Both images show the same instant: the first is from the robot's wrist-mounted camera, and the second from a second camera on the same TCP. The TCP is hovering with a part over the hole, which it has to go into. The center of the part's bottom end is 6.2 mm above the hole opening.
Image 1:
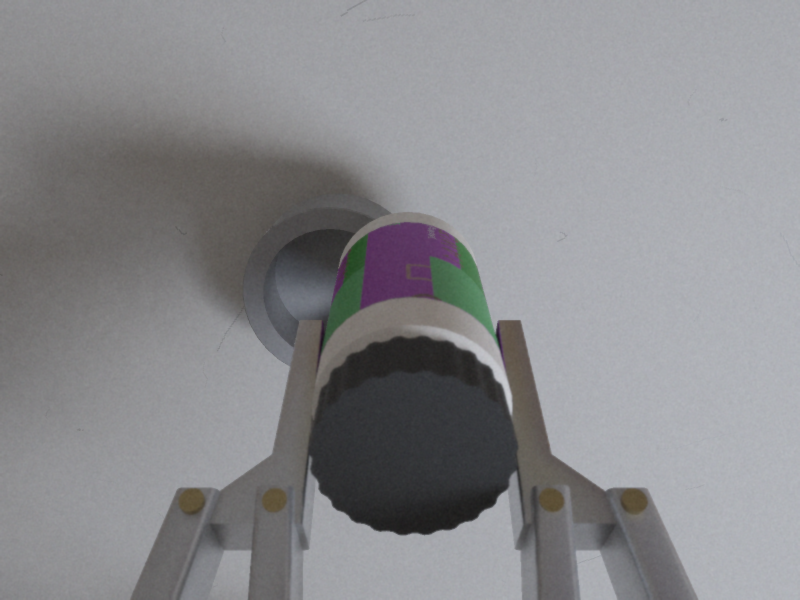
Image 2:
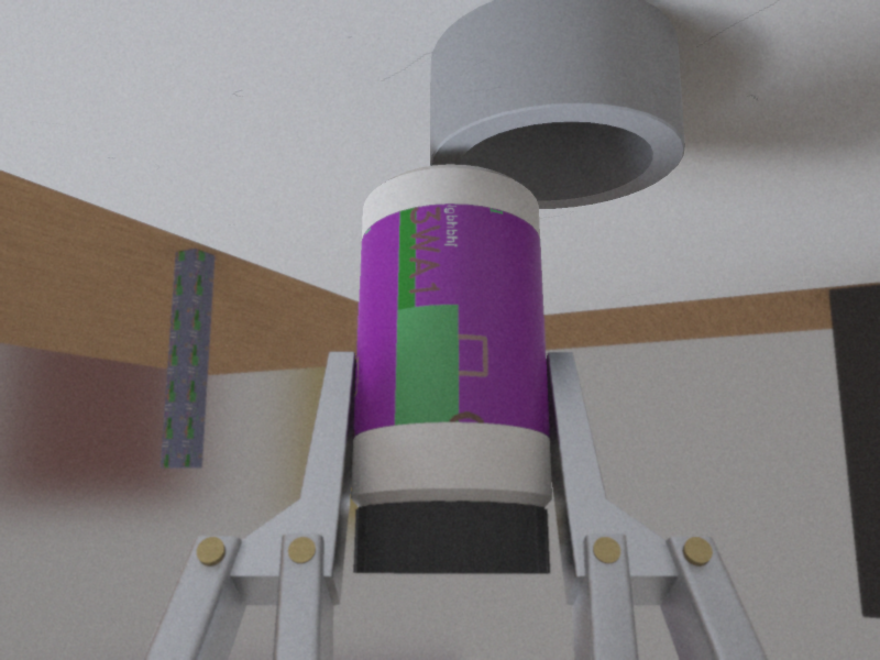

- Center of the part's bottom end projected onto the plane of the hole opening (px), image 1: (407, 269)

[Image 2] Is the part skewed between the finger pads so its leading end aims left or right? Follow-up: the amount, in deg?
0.2° right
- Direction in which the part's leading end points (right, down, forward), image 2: [0.00, -0.95, 0.32]
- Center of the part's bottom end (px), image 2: (450, 206)
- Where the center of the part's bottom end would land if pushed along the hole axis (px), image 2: (450, 181)

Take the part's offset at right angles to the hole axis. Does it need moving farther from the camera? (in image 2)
No.

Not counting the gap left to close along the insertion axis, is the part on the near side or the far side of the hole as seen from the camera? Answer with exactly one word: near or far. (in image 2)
far

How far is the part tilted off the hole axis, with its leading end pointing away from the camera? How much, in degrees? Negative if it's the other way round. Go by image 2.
8.2

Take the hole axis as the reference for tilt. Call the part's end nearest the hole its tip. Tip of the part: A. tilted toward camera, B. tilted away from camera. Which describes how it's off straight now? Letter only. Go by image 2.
B
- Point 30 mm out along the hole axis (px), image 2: (558, 299)
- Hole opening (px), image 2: (554, 166)

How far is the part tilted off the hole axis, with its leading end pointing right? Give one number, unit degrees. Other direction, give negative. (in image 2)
-0.6

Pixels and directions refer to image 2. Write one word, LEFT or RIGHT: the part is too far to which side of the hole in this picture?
LEFT

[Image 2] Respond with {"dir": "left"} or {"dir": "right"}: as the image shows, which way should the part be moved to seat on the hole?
{"dir": "right"}
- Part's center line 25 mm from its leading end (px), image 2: (451, 308)
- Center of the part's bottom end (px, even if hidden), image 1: (407, 275)
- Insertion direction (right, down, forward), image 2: [0.00, -0.98, 0.19]
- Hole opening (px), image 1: (332, 296)

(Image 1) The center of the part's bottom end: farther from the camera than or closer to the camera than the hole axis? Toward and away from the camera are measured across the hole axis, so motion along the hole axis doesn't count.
Closer

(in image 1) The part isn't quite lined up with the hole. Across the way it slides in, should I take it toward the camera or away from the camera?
away
